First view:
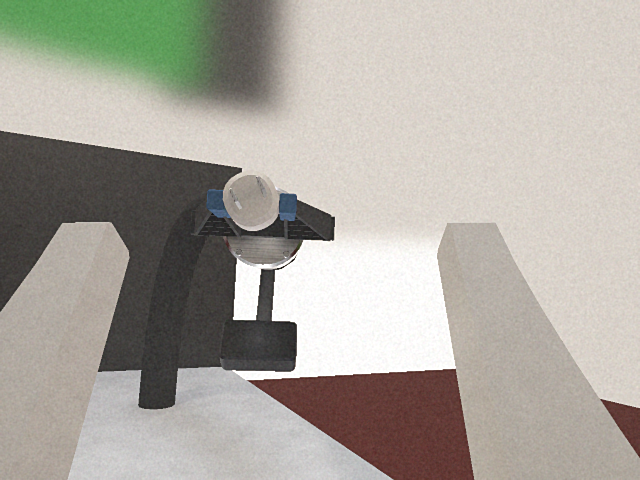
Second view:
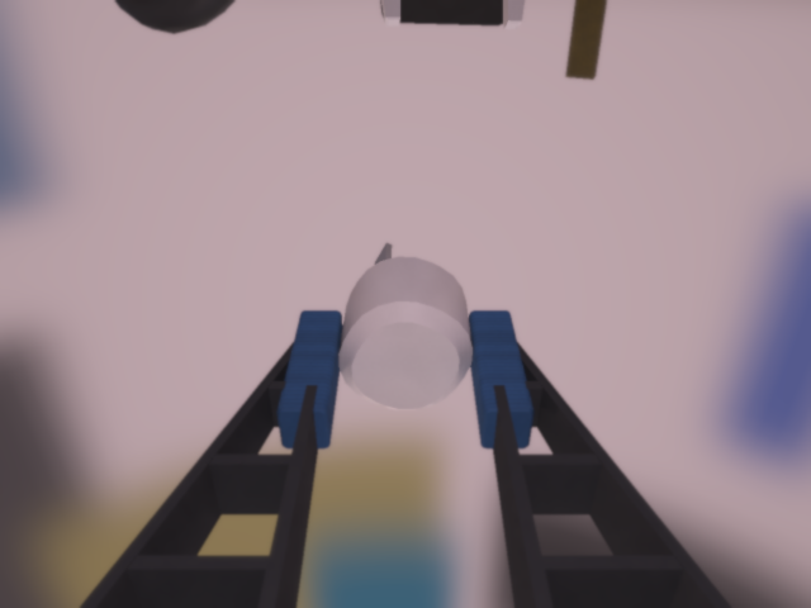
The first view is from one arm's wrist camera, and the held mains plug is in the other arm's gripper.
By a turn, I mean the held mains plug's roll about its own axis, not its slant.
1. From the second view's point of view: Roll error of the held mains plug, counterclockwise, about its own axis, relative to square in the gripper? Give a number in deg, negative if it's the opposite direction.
-28
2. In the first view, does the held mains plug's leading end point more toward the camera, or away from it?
Toward
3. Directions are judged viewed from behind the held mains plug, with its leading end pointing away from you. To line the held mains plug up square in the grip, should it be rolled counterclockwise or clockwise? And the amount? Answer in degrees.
Counterclockwise, 28 degrees
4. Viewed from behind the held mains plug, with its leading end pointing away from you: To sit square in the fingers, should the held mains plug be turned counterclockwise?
Yes
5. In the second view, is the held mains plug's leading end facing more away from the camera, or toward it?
Away
